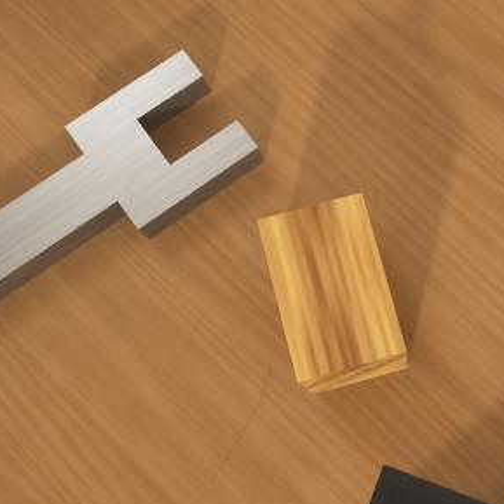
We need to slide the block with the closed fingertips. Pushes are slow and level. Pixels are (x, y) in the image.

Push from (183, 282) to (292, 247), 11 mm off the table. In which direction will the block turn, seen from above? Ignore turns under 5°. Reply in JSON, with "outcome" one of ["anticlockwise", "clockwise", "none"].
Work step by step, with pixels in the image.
In the image, it goes mostly right.
The center of mass is at (336, 298).
The push's line passes above the center of mass.
Pushing right, above the center of mass, turns it clockwise.
Answer: {"outcome": "clockwise"}
